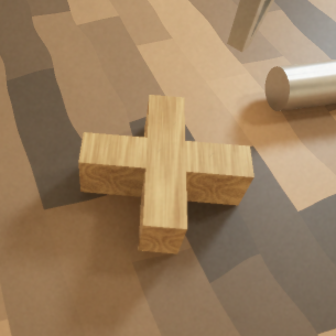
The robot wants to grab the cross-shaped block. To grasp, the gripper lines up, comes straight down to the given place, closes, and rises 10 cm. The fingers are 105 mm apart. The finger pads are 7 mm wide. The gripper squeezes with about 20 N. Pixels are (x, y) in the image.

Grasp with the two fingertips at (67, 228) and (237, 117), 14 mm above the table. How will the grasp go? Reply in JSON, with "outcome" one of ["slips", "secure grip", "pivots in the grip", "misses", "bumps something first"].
{"outcome": "secure grip"}
